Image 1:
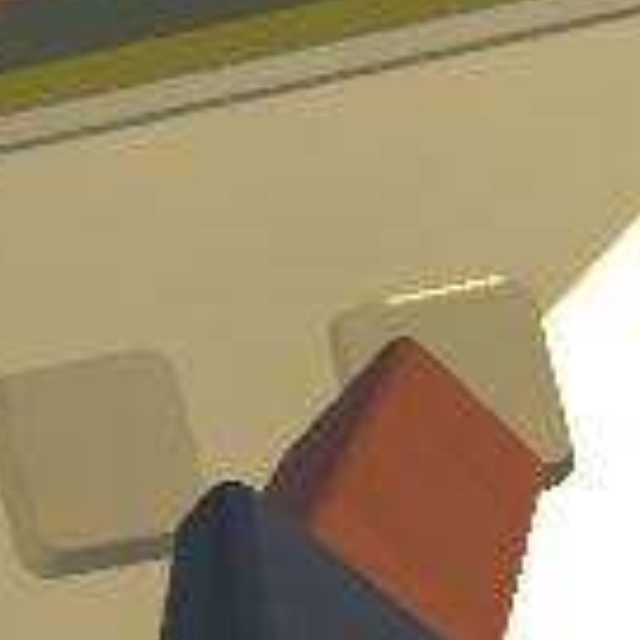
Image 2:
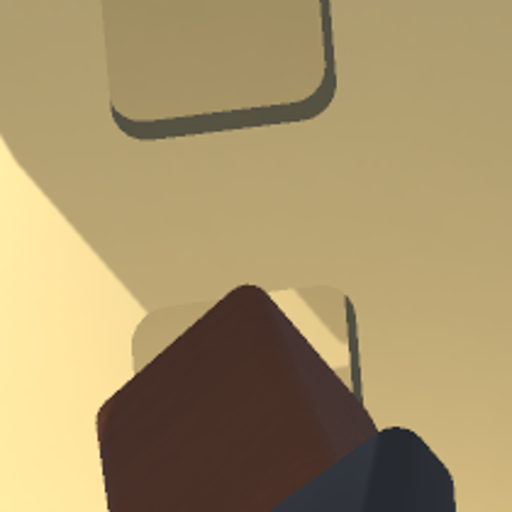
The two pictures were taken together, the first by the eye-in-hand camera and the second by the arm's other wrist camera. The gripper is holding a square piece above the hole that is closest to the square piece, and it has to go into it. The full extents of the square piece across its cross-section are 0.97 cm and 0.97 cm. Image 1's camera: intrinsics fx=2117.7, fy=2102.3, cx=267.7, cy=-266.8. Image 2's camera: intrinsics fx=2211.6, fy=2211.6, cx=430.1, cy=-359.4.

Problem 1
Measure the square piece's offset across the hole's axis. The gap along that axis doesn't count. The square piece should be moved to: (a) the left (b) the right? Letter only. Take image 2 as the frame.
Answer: b
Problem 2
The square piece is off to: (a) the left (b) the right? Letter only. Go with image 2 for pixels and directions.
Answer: a
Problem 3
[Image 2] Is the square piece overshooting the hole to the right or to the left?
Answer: left
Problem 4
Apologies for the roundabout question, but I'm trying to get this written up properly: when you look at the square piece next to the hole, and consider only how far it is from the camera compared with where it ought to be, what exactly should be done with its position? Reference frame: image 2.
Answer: Move it farther from the camera
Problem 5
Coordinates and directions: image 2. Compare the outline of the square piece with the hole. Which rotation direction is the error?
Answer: Counterclockwise
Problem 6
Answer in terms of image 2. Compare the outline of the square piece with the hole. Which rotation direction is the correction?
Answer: Clockwise
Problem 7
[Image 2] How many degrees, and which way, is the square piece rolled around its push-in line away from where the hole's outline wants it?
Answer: 34° counterclockwise.
